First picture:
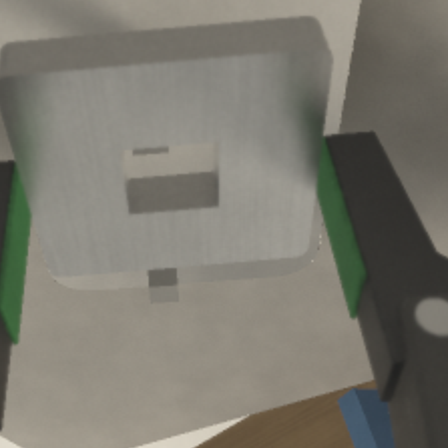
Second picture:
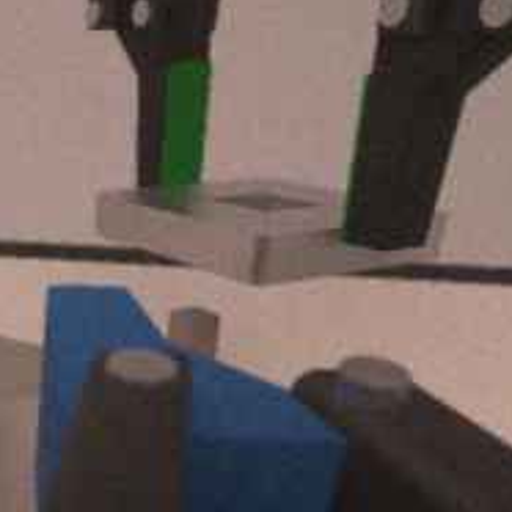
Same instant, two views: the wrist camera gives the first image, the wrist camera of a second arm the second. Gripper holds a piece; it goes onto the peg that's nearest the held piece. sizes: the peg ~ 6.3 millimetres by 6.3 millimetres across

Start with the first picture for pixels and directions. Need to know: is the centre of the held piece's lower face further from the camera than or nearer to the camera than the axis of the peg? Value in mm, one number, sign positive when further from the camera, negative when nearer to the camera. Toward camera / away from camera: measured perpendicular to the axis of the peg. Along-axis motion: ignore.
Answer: -10

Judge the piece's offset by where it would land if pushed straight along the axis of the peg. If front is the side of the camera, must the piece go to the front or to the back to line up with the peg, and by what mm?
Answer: To the back, 10 mm.

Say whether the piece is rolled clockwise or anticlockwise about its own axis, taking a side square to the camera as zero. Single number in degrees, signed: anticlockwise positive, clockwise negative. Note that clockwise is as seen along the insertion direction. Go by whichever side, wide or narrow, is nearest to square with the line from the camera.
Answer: -1

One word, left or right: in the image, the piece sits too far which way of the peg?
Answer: right

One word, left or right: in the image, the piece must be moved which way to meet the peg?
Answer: left

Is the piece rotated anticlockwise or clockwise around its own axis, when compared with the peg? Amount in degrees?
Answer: anticlockwise, 1°
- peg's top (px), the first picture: (149,141)
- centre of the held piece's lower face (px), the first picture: (168,144)
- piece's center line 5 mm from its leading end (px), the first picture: (170,167)
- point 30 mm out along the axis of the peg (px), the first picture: (157,285)
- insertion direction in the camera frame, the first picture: [-0.05, -0.71, 0.70]
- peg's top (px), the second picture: (194,312)
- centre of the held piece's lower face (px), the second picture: (259,245)
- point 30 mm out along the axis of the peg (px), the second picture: (212,138)
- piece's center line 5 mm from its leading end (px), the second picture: (263,216)
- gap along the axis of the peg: 12 mm
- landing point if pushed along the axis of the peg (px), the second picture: (251,310)
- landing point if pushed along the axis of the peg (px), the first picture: (164,94)

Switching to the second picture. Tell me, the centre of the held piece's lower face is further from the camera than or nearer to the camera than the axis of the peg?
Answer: further
